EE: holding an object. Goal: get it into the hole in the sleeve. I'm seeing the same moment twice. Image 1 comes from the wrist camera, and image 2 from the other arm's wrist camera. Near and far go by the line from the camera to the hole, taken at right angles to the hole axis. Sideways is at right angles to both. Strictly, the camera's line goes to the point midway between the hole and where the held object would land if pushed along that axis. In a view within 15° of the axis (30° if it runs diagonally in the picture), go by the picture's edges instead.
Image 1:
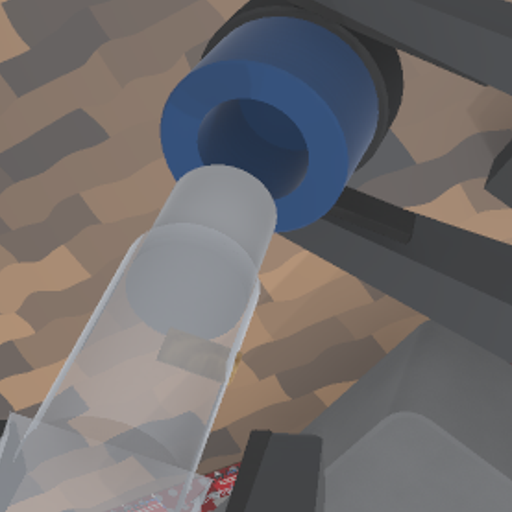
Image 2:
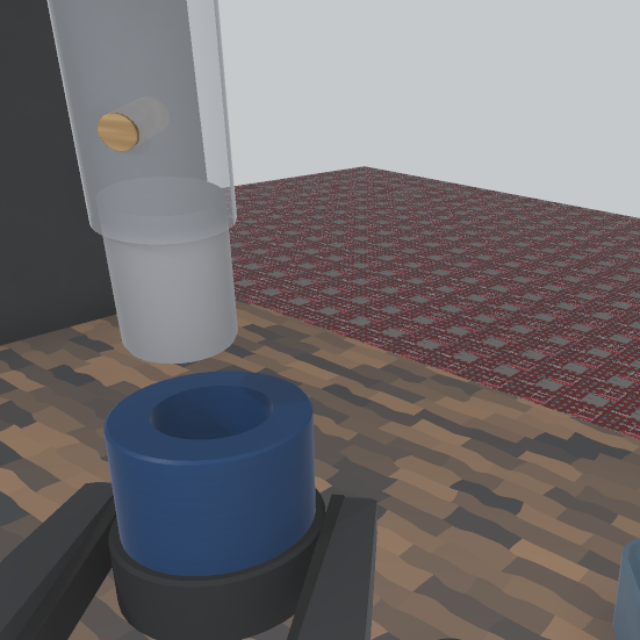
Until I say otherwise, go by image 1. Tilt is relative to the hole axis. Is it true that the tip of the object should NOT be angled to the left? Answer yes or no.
yes
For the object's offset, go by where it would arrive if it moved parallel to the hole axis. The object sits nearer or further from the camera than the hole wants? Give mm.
Further, 2.6 mm.
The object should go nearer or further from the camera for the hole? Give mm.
Nearer, 2.6 mm.
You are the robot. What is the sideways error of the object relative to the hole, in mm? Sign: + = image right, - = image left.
+1.7 mm
